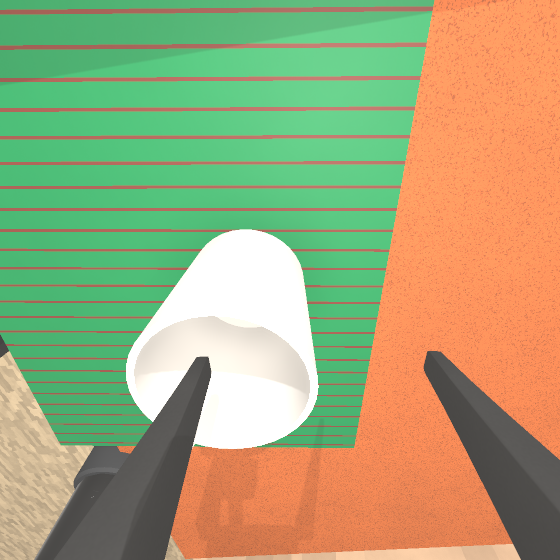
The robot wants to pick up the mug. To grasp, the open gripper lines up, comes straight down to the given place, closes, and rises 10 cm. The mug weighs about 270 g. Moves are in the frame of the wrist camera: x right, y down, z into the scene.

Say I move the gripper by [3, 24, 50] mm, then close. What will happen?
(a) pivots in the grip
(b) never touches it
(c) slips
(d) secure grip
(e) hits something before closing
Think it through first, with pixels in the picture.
Open fingertips: [237, 381] and [384, 377]
Their height above the table: 78 mm
Way in: clear.
The fingers overlap it by 26 mm from their tips.
Width at the pads: 9 mm
Once gripped, the pads press on it head-on.
Weight: about 270 g
Center of mass: [236, 322], 41 mm horizontally from the middle of where it's gripped
The pads can hold that.
Answer: d

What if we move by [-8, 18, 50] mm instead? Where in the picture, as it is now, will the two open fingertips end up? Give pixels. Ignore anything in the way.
[217, 370] and [365, 366]

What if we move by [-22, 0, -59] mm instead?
[9, 459] and [469, 453]

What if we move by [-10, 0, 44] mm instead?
[210, 340] and [364, 336]

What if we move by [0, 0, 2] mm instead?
[211, 363] and [422, 358]

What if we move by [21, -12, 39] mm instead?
[267, 320] and [426, 315]

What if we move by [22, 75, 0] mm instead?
[266, 555] and [483, 554]

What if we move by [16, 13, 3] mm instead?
[252, 394] and [462, 390]
